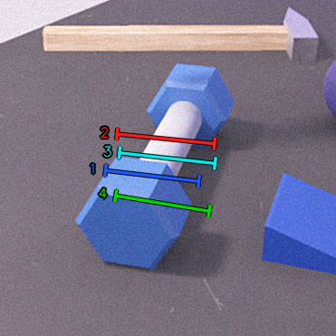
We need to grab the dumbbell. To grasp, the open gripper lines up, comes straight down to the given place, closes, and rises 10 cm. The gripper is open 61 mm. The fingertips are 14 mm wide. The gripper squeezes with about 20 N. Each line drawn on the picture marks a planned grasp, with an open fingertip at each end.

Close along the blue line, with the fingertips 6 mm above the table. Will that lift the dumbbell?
Yes
